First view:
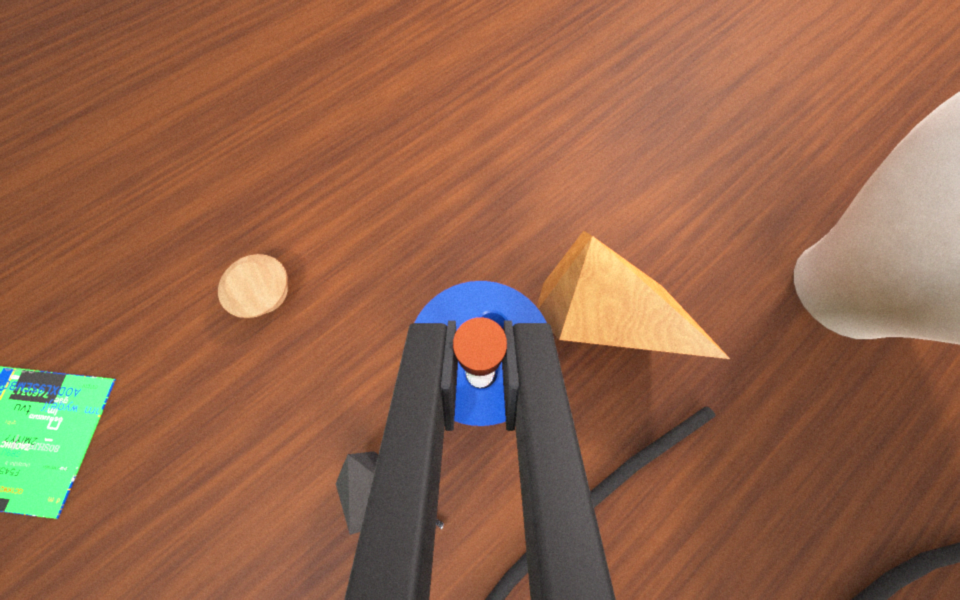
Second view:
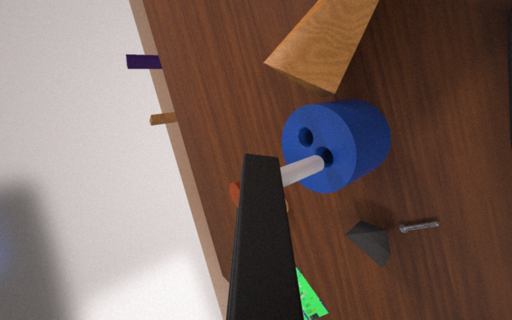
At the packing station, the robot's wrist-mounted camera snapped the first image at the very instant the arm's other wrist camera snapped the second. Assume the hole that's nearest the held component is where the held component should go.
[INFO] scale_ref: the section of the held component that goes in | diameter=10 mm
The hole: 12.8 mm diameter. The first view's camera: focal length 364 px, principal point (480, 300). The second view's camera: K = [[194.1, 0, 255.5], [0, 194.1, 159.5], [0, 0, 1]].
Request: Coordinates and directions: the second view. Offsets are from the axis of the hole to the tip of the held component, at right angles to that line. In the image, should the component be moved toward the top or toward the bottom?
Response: Top

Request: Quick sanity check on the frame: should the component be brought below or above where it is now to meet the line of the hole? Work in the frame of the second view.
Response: Above

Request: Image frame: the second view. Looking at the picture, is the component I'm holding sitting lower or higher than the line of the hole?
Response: lower
